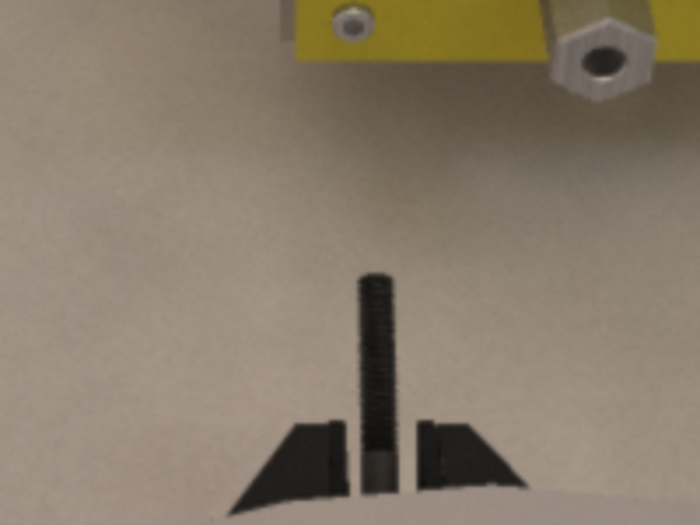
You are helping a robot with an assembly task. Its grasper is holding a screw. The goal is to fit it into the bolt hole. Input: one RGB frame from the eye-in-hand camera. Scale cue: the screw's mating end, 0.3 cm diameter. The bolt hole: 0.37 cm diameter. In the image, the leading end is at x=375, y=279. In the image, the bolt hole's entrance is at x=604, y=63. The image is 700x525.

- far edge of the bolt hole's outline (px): x=605, y=79
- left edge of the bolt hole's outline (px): x=583, y=66
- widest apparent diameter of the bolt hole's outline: 42 px
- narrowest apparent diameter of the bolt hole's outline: 30 px
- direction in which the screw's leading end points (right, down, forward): [0.00, -0.87, 0.50]
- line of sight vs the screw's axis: 67°
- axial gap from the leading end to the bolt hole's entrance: 24.2 mm
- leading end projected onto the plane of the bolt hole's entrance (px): x=367, y=77
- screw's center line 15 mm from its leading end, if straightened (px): x=381, y=430
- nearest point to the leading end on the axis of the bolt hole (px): x=640, y=265
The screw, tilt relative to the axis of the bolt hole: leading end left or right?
right
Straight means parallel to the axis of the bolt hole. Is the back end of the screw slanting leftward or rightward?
It slants leftward.
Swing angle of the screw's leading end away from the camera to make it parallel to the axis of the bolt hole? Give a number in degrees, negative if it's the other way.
19
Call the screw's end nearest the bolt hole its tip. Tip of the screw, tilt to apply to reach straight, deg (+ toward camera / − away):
-19°
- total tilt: 19°
